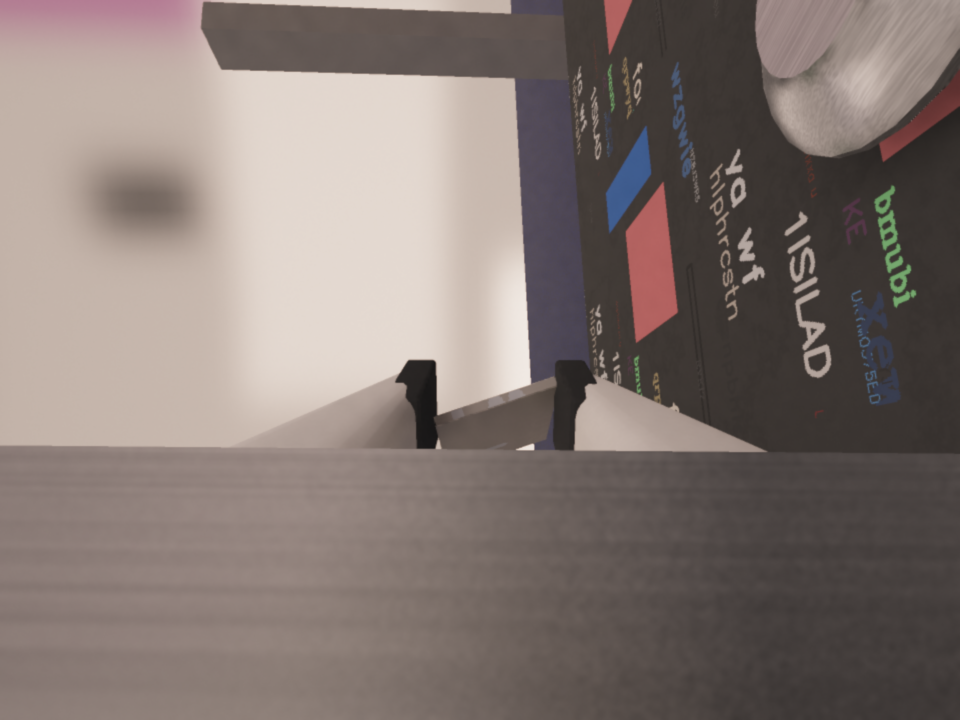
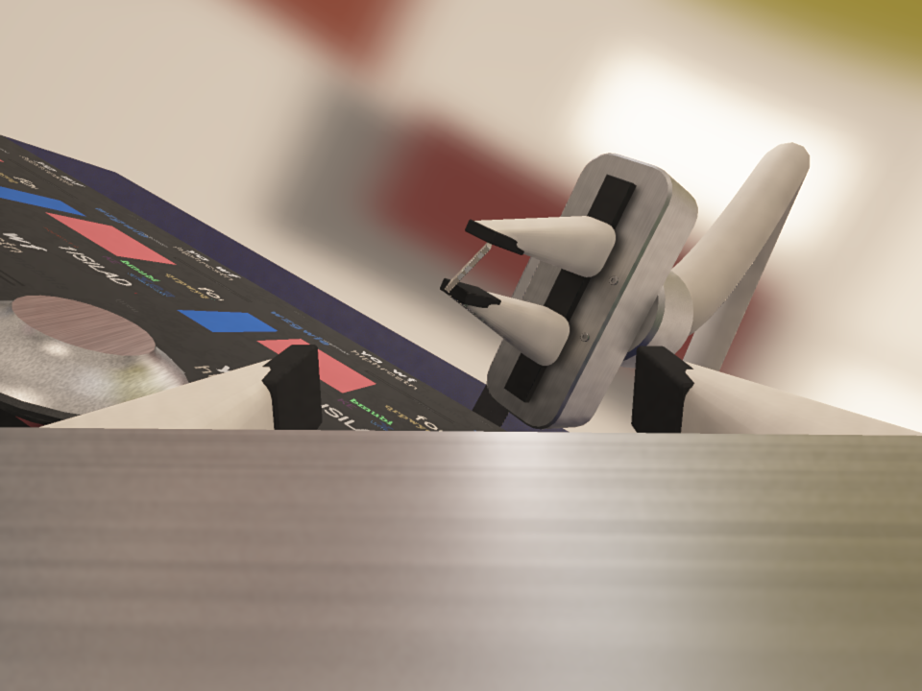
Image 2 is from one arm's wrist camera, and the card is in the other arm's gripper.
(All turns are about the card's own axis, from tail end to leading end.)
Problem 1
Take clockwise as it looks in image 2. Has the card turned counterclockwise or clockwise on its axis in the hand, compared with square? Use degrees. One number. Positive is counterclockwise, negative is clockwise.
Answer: -20
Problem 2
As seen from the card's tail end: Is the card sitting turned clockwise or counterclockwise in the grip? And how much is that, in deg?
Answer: counterclockwise, 20°
